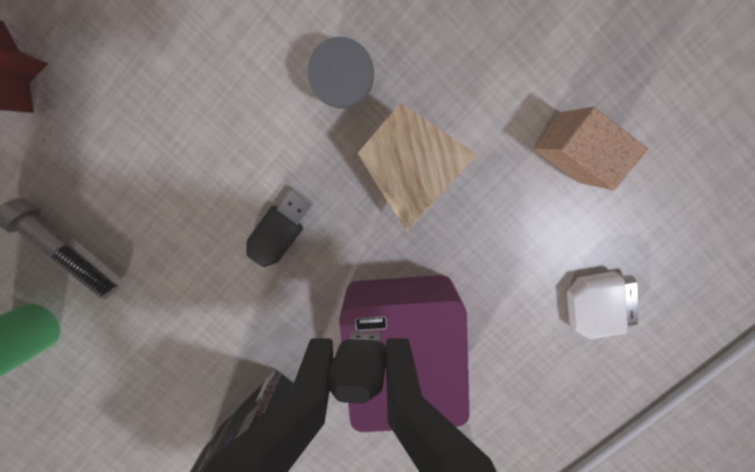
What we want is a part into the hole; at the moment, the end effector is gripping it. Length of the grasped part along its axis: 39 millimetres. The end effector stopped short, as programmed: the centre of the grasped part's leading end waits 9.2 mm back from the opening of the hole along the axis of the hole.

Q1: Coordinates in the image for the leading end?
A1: (366, 335)

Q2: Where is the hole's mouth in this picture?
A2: (371, 323)

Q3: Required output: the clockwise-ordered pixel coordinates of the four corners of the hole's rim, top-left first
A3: (355, 319), (385, 317), (386, 328), (356, 330)

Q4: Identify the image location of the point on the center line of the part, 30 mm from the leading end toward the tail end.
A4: (355, 377)

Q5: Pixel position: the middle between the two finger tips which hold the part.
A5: (359, 352)

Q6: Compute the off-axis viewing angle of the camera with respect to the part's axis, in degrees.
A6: 28 degrees

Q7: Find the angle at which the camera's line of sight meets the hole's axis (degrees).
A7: 26 degrees

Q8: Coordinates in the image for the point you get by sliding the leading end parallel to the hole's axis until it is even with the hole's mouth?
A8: (367, 325)

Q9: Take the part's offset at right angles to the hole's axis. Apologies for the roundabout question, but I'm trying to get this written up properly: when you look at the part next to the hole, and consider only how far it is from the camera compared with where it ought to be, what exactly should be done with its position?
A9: Move it closer to the camera

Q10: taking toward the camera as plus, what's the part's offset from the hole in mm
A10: -0.9 mm

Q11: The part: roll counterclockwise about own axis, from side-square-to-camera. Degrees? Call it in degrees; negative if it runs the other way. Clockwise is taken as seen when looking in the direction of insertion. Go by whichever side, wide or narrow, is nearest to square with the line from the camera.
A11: 13

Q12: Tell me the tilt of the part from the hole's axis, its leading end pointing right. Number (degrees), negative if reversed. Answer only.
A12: 5

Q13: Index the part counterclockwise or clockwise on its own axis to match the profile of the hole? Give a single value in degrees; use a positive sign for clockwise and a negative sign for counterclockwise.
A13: -5

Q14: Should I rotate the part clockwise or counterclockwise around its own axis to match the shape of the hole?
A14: Counterclockwise
